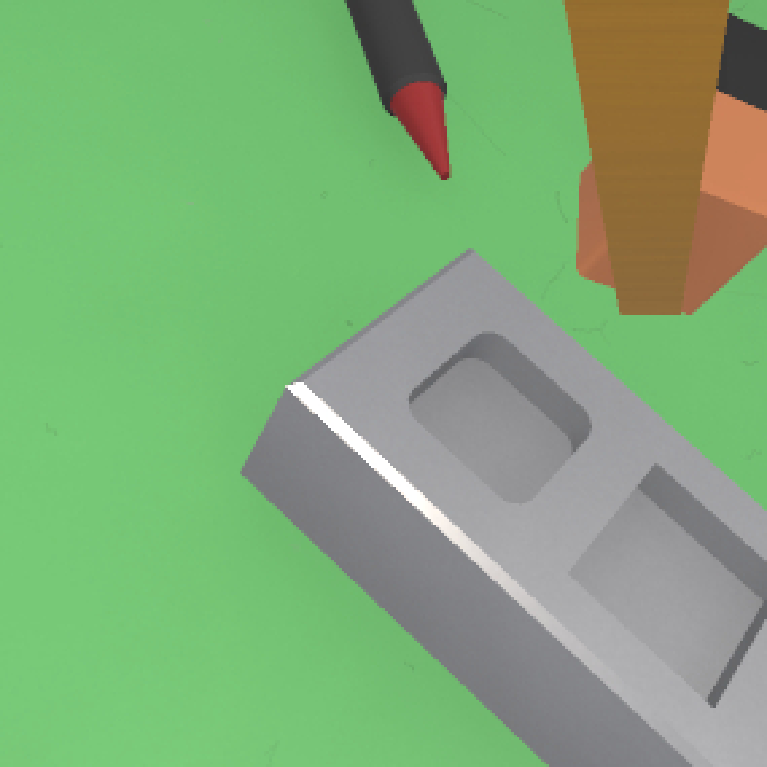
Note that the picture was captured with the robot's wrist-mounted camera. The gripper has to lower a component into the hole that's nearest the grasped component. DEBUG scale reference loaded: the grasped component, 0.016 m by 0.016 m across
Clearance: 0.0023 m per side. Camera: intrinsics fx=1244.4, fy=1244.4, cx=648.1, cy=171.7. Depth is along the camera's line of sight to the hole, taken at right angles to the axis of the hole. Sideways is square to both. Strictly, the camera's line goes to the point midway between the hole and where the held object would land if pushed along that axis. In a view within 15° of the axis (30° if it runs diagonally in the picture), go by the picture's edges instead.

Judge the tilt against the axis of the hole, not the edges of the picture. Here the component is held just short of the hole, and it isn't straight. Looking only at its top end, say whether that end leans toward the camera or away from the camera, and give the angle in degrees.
Toward the camera, 3°
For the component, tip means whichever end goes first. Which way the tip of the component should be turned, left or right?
It should be turned to the right.
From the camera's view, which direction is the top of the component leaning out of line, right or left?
Right
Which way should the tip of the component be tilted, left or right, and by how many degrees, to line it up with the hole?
Right, 5 degrees
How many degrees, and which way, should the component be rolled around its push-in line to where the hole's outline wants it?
35° clockwise.
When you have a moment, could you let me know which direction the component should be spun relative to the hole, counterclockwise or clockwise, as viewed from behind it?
Clockwise
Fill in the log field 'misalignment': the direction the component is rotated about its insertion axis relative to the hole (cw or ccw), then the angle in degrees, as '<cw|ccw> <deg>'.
ccw 35
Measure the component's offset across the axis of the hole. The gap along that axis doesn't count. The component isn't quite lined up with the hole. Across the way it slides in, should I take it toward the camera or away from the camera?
toward
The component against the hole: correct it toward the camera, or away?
toward the camera
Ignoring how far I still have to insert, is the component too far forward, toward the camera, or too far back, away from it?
It's too far back.
